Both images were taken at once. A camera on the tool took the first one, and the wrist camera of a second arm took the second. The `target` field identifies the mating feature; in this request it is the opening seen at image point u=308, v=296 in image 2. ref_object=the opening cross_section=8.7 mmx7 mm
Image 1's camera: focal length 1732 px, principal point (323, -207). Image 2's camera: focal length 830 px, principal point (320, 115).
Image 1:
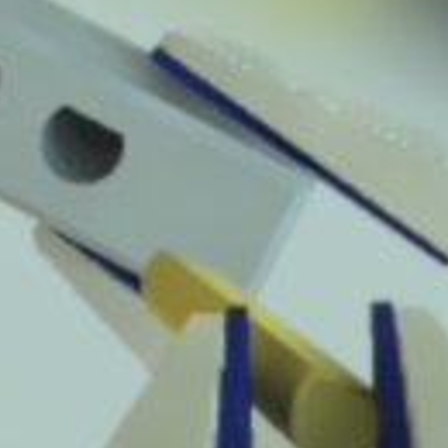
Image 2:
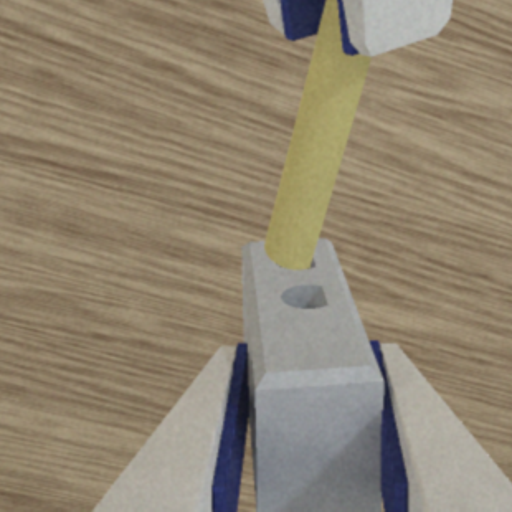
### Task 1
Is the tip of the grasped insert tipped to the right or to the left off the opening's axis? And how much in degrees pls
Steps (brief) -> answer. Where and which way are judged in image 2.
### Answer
Tip at (291, 252)
30 mm back along its center line: (343, 63)
If it were straight, that would be at (289, 35)
The difference has a component of 52.9 px to the right
At about 8.04 px/mm, that's 52.9 / 8.04 = 6.6 mm
Its rear end leans asin(6.6 / 30) = 13° that way, so its tip points to the left
Final answer: Left, 13 deg
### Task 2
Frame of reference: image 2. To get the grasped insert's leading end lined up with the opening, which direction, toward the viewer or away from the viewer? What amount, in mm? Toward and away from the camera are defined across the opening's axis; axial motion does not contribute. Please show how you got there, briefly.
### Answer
Image 2: tip at (291, 252), opening at (308, 296)
Image 1: tip at (179, 281), opening at (82, 142)
Let g be the gap along the axis, d the offset away from image 2's camera, and s the offset to the right in image 2
s ≈ -2.5 mm
In image 2 it looks 5.9 mm out along the axis: 0.9 g + 0.43 d = 5.9
In image 1 it looks 15.5 mm across the axis (right is positive): -1.0 d - 0.1 s = 15.5
Solving: g = 13.8 mm, d = -15.2 mm
Final answer: Away, 15.2 mm
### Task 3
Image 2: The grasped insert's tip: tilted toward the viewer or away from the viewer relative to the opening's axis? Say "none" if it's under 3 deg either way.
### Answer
Away
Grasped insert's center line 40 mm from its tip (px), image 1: (330, 405)
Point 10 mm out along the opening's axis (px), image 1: (67, 161)
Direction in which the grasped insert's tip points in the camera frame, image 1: [-0.36, 0.03, 0.93]
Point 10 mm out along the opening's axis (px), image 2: (308, 237)
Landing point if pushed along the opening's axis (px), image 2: (292, 344)
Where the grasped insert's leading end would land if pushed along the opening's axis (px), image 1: (192, 245)
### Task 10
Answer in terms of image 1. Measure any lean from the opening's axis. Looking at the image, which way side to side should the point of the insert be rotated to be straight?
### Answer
Right
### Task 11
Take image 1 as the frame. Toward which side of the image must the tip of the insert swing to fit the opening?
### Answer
Right
